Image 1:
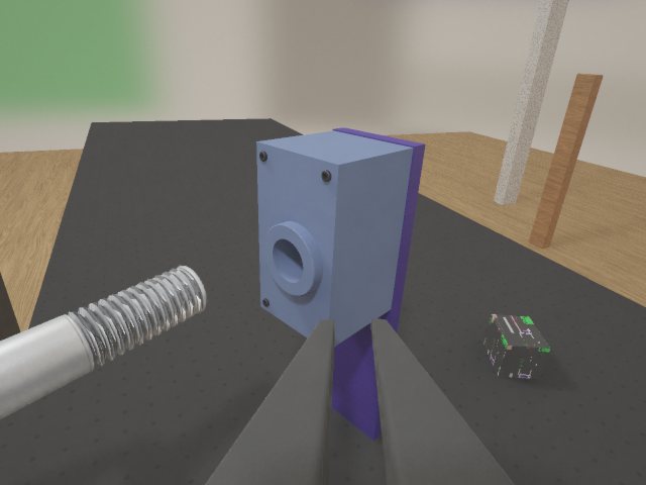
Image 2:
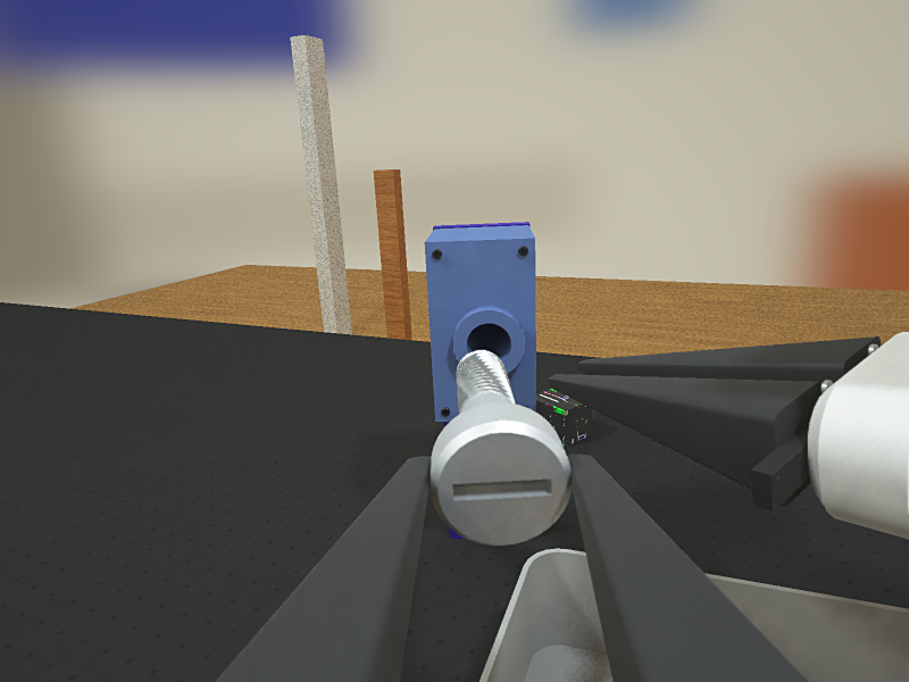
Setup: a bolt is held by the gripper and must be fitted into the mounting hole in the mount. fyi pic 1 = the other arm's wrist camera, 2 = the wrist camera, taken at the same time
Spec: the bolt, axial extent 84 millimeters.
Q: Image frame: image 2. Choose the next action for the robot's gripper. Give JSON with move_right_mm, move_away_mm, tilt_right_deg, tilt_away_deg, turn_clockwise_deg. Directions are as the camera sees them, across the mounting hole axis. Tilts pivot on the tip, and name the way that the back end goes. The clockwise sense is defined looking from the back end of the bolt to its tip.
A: {"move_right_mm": 3.3, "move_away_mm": 2.6, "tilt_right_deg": -5, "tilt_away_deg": -1, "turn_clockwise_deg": 0}
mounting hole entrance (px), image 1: (287, 261)
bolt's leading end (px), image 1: (192, 288)
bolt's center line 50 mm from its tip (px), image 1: (46, 357)
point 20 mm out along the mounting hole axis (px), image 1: (251, 275)
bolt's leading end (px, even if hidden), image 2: (480, 372)
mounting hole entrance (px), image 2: (488, 344)
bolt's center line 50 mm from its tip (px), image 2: (491, 430)
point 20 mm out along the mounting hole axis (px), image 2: (488, 358)
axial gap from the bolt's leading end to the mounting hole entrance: 45.2 mm
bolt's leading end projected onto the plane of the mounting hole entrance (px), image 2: (482, 339)
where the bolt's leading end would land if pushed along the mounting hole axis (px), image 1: (282, 253)
